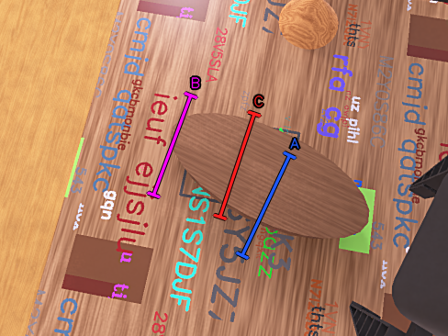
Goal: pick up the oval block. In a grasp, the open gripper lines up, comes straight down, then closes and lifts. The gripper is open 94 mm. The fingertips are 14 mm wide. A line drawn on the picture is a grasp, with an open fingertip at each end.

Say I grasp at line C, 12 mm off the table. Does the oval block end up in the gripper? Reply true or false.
true
